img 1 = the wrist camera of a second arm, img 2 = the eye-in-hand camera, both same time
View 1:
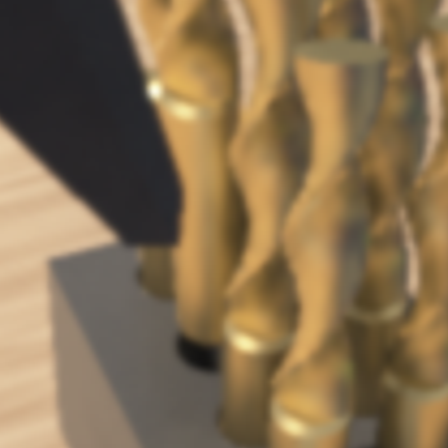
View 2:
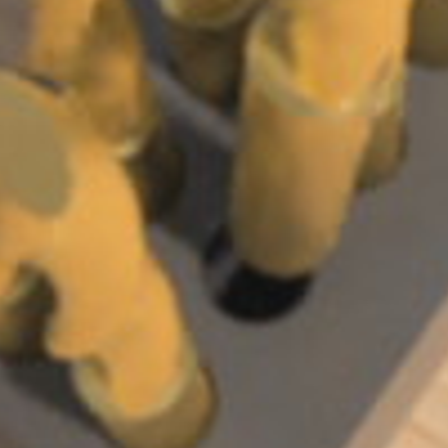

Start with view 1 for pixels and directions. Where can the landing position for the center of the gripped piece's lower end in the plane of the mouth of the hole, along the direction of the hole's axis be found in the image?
(213, 360)
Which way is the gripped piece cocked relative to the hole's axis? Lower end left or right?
right
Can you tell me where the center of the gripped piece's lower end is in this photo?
(214, 320)
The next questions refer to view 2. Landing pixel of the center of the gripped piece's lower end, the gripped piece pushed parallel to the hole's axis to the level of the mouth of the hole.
(286, 247)
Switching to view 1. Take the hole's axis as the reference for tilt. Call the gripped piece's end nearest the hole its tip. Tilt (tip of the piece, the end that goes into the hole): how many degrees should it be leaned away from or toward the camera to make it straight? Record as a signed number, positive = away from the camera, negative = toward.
-4.7°
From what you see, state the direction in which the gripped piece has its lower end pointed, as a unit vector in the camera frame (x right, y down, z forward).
[-0.06, 0.66, 0.75]
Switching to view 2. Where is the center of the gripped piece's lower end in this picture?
(283, 223)
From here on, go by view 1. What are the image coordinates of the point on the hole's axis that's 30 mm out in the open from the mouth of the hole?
(217, 219)
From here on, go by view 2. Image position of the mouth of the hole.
(255, 264)
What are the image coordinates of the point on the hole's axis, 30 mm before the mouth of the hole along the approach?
(240, 188)
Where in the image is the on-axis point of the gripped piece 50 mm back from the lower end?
(316, 63)
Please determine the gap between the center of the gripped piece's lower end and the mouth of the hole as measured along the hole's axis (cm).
1.0 cm
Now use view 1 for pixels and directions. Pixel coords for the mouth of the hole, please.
(214, 343)
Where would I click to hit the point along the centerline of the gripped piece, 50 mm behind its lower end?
(201, 107)
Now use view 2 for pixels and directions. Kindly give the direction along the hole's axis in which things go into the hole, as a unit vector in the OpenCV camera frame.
[0.05, 0.47, 0.88]
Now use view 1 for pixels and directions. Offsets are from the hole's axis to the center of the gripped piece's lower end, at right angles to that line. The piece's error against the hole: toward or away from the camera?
Toward
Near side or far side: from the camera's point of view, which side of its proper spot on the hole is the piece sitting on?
Near side
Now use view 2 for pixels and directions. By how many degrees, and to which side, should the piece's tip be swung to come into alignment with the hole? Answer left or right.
5.5 degrees, right
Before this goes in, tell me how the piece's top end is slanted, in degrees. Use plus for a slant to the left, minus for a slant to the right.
-5.5°
